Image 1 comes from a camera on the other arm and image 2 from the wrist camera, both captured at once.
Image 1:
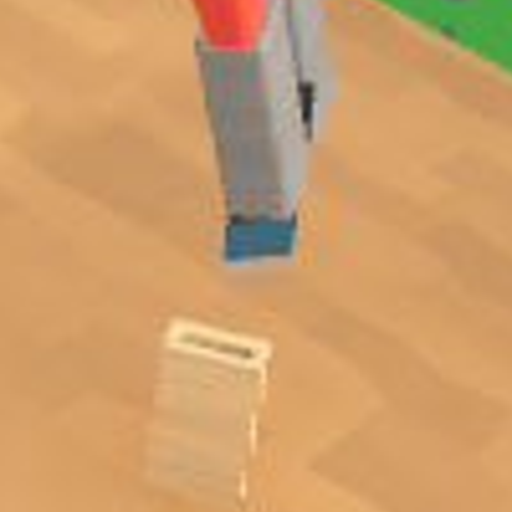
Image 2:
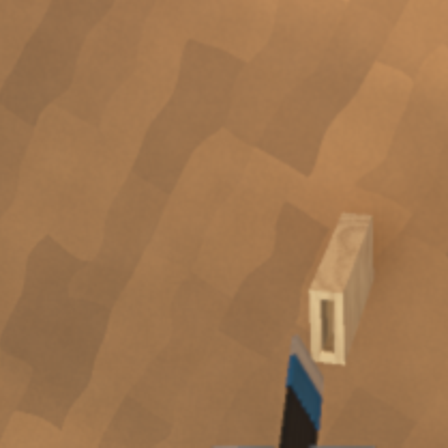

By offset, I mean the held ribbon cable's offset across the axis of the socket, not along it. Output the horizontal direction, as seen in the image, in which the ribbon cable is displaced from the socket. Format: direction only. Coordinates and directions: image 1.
right

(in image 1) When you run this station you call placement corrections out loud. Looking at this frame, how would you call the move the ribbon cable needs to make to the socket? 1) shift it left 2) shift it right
1

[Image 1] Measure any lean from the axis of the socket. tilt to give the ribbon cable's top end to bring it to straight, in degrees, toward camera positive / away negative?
-11°

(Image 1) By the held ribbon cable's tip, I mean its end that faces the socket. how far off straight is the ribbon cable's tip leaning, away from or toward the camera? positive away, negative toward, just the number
+11°

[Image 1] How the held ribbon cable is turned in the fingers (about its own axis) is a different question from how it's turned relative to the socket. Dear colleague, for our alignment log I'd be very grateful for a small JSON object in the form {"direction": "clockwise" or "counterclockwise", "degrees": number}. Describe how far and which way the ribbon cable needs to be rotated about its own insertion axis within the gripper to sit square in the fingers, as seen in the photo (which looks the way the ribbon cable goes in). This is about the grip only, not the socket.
{"direction": "clockwise", "degrees": 26}

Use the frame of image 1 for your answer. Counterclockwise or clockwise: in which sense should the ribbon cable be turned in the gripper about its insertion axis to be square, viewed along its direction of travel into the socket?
Clockwise

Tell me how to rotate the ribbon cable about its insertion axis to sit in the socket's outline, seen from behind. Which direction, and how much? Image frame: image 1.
Clockwise, 26 degrees

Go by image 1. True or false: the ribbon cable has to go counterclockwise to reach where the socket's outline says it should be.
False.

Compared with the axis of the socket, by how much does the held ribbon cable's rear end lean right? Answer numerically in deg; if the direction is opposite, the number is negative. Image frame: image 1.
-2

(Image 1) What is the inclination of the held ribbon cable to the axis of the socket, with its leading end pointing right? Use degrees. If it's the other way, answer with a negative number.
2

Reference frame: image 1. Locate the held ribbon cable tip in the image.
[254, 278]

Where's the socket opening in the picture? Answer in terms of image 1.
[217, 344]

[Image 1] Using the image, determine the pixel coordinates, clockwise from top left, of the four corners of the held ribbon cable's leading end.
[220, 278], [286, 271], [288, 278], [221, 285]

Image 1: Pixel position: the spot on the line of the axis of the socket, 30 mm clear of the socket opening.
[253, 132]

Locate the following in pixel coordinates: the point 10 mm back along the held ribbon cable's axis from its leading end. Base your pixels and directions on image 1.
[262, 218]

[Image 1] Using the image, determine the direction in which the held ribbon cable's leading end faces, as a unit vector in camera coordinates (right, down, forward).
[0.01, 0.69, 0.73]

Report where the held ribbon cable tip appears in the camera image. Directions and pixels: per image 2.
[308, 357]

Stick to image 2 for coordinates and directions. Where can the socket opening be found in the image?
[326, 327]

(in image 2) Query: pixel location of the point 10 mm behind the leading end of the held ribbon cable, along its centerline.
[302, 409]

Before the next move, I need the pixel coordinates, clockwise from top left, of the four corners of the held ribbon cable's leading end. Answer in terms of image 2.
[292, 336], [297, 334], [324, 377], [318, 380]

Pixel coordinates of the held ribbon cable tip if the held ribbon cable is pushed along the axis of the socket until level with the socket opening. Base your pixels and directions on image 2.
[326, 310]

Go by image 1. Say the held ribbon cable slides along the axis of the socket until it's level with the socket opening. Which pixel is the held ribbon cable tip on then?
[241, 350]
